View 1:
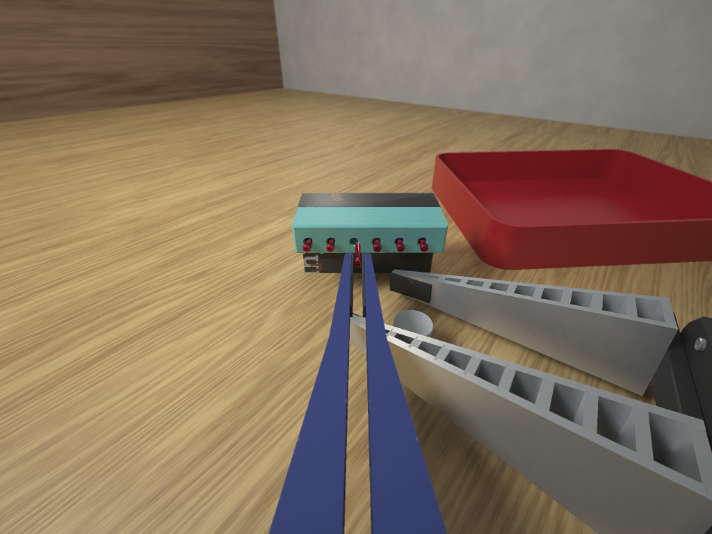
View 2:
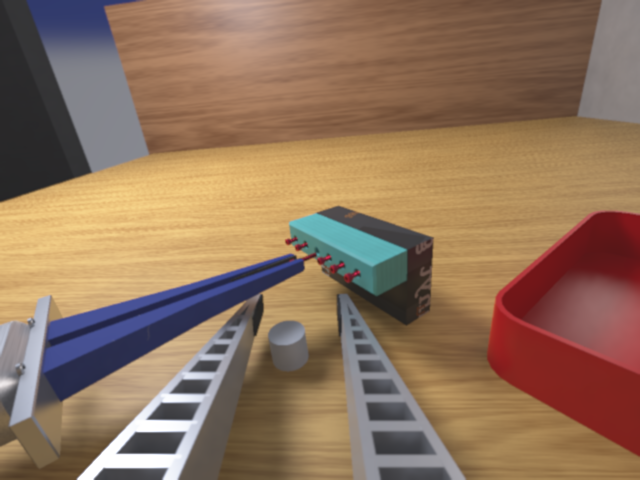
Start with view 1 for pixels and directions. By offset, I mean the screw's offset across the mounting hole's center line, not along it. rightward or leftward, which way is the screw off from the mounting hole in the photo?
rightward
